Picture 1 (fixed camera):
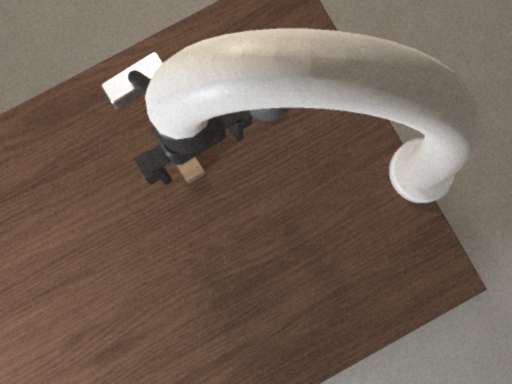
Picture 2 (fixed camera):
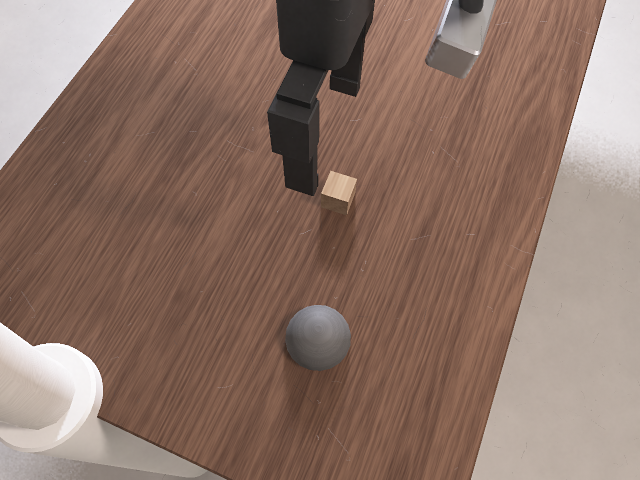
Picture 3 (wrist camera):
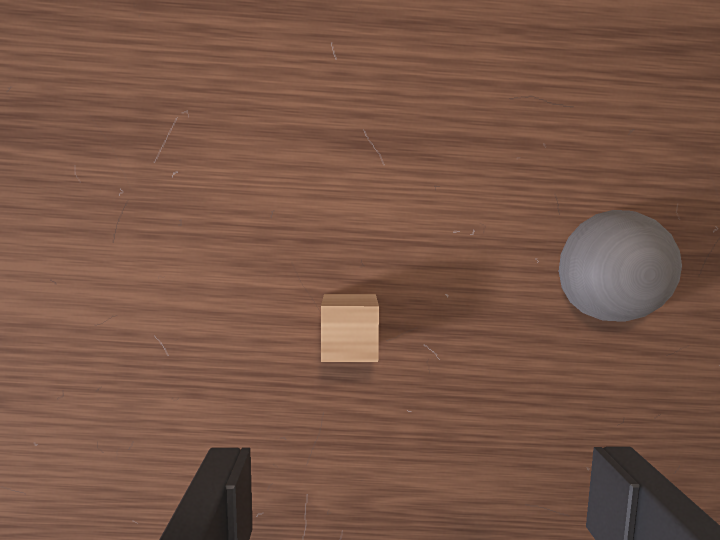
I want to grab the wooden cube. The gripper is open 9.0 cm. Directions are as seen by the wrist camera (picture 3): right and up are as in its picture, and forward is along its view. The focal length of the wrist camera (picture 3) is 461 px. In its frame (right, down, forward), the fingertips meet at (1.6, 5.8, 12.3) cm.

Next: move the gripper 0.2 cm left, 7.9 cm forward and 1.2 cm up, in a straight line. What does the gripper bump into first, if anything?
Nothing
